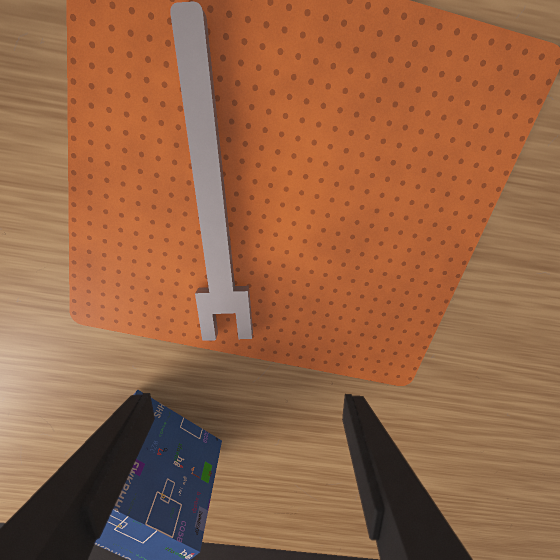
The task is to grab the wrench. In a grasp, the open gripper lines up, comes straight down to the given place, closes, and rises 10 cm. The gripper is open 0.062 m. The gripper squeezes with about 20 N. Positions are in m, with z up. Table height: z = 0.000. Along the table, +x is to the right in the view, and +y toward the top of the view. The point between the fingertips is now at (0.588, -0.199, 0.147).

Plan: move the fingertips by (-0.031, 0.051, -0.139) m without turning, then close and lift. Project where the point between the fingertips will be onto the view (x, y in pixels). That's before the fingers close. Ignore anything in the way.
(217, 192)

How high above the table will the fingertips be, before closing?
0.008 m

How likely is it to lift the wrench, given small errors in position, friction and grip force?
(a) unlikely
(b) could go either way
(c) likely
c
